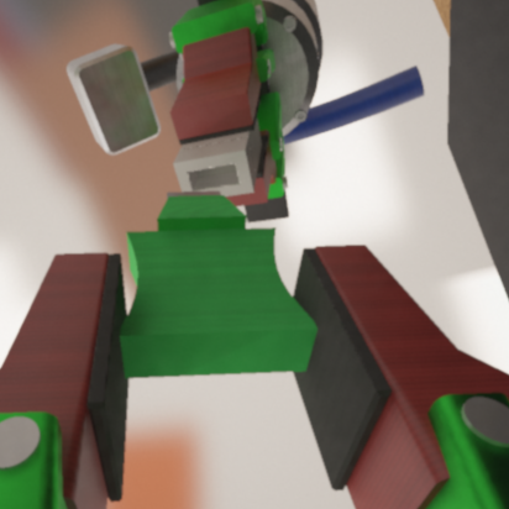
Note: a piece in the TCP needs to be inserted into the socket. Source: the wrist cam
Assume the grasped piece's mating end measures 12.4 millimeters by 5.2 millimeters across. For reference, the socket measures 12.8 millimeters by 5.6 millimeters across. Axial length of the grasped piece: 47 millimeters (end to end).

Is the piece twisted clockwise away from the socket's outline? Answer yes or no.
Yes
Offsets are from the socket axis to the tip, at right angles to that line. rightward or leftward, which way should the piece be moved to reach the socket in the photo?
rightward
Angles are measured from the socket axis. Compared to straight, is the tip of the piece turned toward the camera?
No
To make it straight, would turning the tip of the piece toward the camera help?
Yes
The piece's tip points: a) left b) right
a
